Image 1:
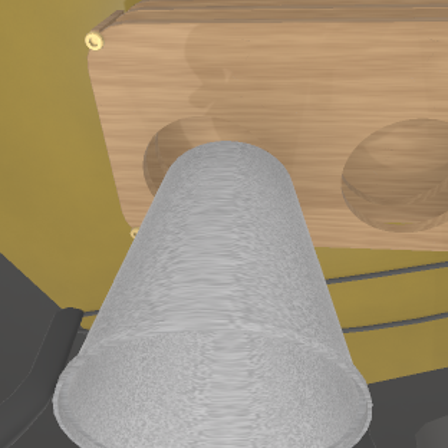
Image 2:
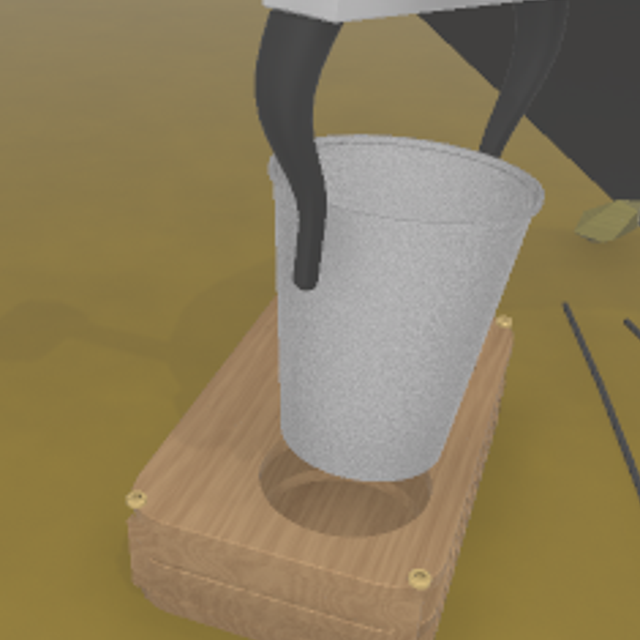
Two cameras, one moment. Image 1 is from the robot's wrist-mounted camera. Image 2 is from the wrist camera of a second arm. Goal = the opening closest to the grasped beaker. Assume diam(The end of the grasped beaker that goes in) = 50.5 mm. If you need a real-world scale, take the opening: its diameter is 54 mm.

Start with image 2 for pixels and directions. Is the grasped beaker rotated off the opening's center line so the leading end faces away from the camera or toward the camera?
Toward
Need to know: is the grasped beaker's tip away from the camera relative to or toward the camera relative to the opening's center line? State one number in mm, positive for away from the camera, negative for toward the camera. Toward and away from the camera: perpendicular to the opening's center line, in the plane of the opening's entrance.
8.7
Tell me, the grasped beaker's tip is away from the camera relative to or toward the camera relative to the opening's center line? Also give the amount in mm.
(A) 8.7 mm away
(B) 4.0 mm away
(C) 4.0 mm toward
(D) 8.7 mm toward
A
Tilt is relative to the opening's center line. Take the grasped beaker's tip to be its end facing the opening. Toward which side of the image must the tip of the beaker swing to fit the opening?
Right
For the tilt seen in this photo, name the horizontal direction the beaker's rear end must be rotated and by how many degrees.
Left, 3.3°
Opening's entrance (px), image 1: x=208, y=175
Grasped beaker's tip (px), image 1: x=228, y=196
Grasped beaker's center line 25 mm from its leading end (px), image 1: x=225, y=243
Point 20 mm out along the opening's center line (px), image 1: x=199, y=206
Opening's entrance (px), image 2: x=344, y=477
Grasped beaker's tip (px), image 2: x=361, y=433
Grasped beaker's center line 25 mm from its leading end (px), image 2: x=372, y=363
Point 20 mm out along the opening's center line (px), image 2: x=349, y=426
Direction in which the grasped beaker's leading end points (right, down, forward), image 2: [-0.07, 0.85, 0.52]
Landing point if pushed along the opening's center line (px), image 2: x=358, y=461
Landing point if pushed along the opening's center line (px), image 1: x=231, y=180
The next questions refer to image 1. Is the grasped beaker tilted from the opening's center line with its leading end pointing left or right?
Left
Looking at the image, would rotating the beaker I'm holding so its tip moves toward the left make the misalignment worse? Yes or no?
Yes
